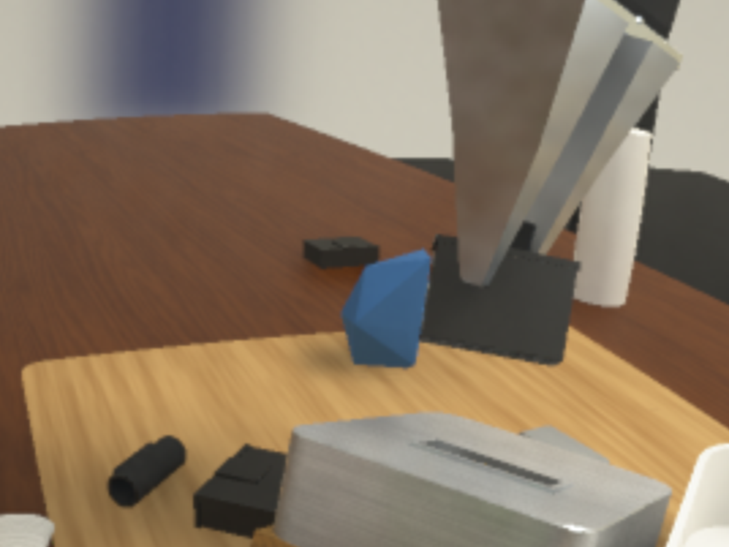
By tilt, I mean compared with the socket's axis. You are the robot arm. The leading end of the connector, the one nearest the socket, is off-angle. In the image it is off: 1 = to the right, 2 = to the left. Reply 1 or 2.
1
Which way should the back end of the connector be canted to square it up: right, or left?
It should be canted right.
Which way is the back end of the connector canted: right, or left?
It's canted left.
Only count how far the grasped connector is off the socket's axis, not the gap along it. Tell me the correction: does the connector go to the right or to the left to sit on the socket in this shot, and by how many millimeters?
To the right, 7.1 millimeters
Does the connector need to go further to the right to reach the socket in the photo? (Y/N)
Y
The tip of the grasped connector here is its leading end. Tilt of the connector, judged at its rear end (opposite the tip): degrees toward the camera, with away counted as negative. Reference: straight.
-13.9°
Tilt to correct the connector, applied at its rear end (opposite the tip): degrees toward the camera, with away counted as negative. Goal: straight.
13.9°
